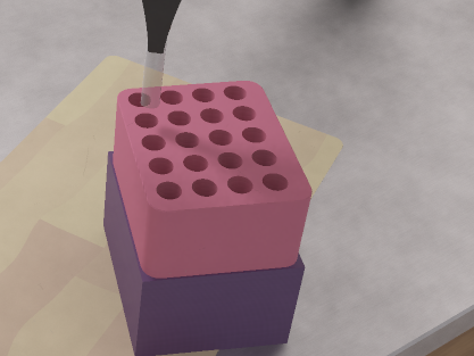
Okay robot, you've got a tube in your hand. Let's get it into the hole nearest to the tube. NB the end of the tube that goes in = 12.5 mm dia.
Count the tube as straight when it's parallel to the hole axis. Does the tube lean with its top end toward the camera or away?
away

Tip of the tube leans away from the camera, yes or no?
No

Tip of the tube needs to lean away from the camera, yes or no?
Yes

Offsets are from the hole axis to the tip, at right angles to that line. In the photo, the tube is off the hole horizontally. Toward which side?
The right side

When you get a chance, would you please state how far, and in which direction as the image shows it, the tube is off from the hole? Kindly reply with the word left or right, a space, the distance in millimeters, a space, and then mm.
right 1.3 mm

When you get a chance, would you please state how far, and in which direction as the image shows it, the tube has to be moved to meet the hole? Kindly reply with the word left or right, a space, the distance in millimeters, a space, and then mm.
left 1.3 mm
